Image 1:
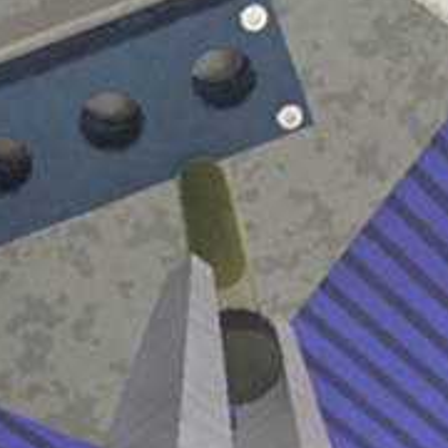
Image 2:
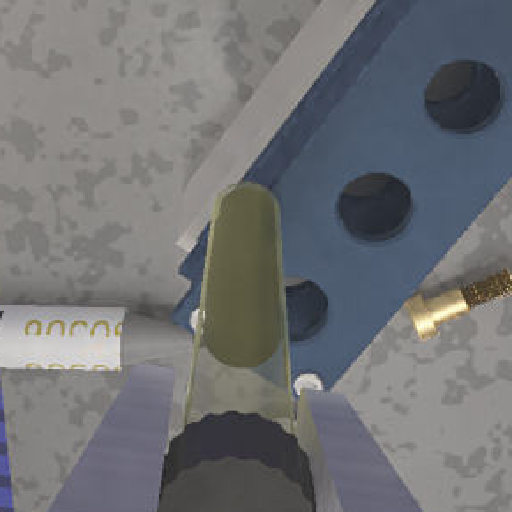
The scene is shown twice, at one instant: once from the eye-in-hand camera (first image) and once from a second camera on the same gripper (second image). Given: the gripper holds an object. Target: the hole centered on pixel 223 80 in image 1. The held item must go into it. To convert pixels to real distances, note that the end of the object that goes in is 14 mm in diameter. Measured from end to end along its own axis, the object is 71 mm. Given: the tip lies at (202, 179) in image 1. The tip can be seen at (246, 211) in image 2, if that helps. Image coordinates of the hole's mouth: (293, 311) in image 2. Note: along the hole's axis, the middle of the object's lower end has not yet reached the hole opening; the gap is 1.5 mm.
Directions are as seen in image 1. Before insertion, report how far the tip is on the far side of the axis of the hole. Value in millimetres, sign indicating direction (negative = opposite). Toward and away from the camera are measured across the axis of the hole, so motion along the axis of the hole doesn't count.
23.9
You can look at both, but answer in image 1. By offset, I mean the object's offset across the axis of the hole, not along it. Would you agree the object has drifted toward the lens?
No
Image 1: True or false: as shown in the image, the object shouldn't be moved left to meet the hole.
True
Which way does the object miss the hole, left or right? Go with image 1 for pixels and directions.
left
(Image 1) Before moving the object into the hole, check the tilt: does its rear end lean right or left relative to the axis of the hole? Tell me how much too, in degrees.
1 deg left
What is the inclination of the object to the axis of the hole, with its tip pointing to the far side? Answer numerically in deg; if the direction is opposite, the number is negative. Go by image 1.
-2
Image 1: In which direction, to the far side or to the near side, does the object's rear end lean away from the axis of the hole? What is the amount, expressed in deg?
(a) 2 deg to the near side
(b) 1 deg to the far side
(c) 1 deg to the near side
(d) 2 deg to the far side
d
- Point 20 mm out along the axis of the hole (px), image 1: (234, 110)
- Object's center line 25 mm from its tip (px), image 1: (211, 231)
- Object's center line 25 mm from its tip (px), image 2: (243, 279)
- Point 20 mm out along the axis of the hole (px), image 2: (300, 380)
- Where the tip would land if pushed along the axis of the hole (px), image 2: (246, 207)
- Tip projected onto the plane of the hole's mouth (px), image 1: (201, 176)
